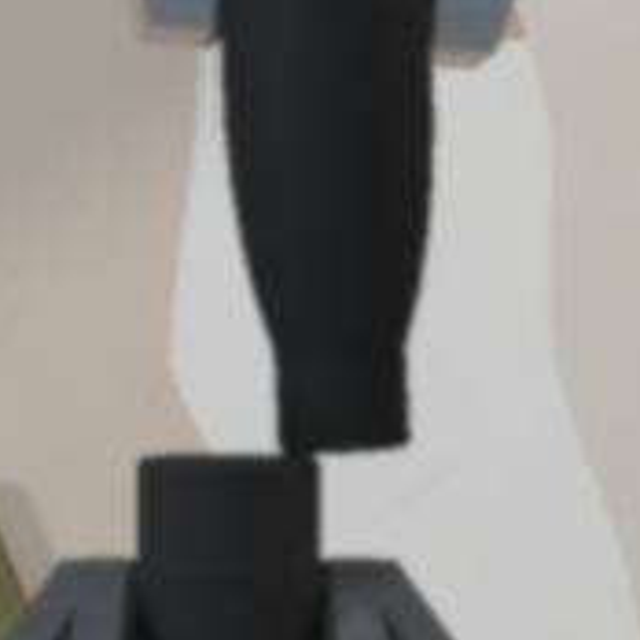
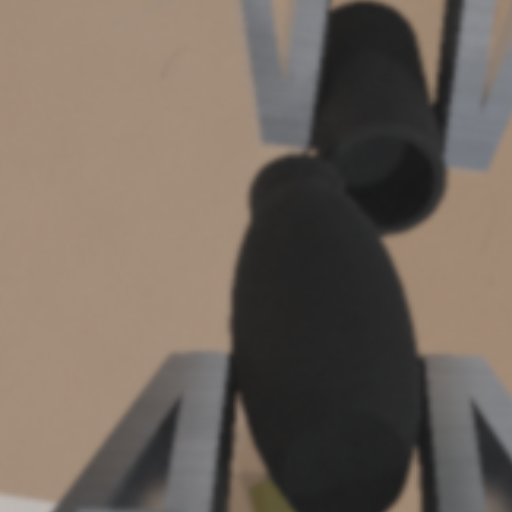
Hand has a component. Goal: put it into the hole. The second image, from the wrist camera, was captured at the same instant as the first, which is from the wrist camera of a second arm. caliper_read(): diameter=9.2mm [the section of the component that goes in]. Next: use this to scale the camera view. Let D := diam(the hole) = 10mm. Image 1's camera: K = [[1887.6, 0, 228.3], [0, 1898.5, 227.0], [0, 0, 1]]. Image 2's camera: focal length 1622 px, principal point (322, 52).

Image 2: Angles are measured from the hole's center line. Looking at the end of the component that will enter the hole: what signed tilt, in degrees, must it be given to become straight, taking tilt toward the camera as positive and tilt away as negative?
2°
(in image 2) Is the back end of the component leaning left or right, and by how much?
Right, 3°
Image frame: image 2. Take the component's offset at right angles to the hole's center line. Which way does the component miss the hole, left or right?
left
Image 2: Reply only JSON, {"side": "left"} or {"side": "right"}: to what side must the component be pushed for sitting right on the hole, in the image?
{"side": "right"}
